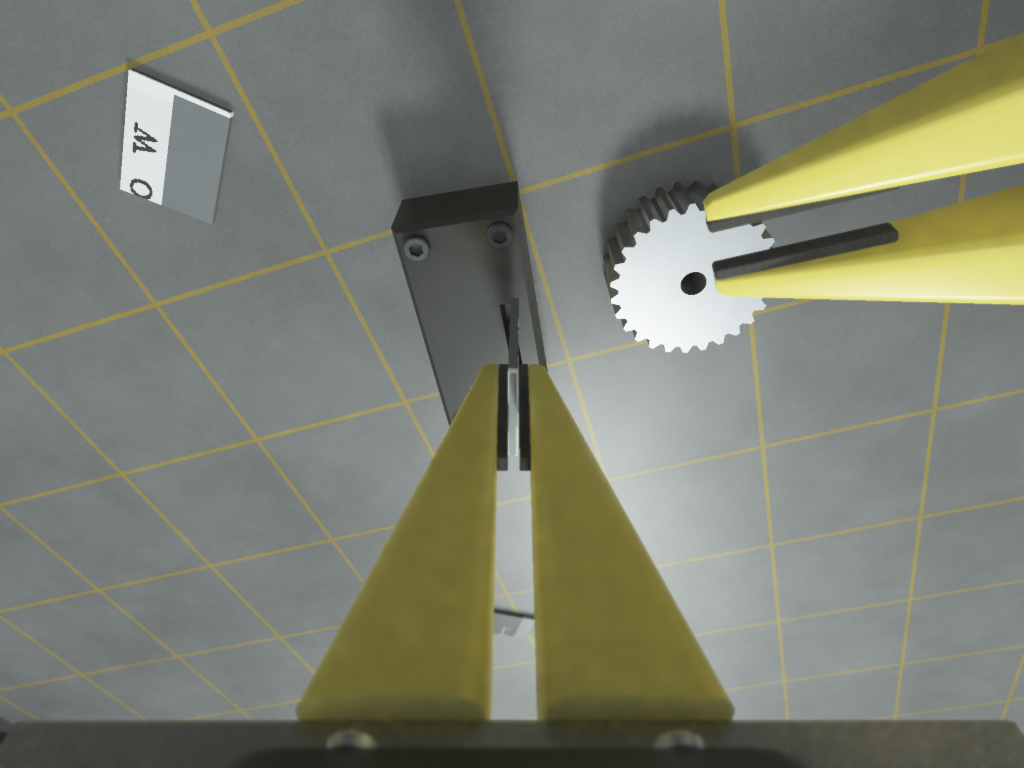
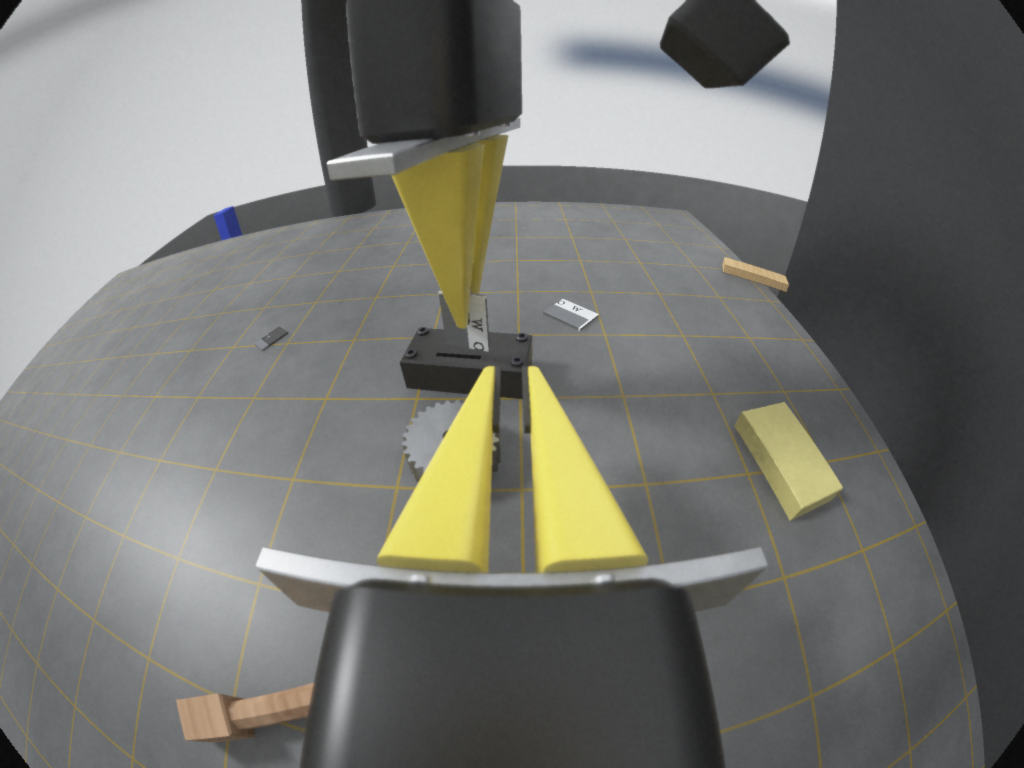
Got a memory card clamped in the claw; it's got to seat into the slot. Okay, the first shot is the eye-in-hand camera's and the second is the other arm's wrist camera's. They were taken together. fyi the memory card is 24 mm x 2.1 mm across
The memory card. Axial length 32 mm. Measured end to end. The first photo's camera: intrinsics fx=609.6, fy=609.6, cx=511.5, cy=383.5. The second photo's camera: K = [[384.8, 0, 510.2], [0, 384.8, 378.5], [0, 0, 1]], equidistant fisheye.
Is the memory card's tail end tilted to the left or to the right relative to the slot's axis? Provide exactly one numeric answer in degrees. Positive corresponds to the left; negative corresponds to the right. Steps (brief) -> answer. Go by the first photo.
Leading end at [514, 338]
30 mm back along its center line: [513, 410]
If it were straight, that would be at [515, 409]
The difference has a component of 2.1 px to the left
At about 4.47 px/mm, that's 2.1 / 4.47 = 0.5 mm
Its tail end leans asin(0.5 / 30) = 1° that way, so its leading end points to the right
Answer: +1
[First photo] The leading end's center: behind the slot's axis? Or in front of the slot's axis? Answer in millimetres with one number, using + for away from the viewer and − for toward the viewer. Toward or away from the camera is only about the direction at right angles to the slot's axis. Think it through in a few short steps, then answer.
The first photo: leading end at [514, 338], slot at [512, 343]
The second photo: leading end at [467, 346], slot at [458, 355]
Let g be the gap along the axis, d the offset away from the first photo's camera, and s the offset to the right in the first photo
s ≈ 0.5 mm
In the first photo it looks -1.2 mm out along the axis: 0.54 g + 0.84 d = -1.2
In the second photo it looks 3.9 mm out along the axis: 0.78 g + 0.3 d - 0.55 s = 3.9
Solving: g = 7.8 mm, d = -6.5 mm
Answer: -6.5
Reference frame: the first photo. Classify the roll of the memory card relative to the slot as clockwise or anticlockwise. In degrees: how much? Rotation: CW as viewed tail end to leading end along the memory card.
Clockwise, 9°
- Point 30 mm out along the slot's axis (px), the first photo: [512, 410]
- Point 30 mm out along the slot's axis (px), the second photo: [451, 308]
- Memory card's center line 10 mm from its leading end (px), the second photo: [465, 331]
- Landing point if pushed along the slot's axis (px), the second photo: [469, 358]
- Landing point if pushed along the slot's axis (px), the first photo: [514, 322]
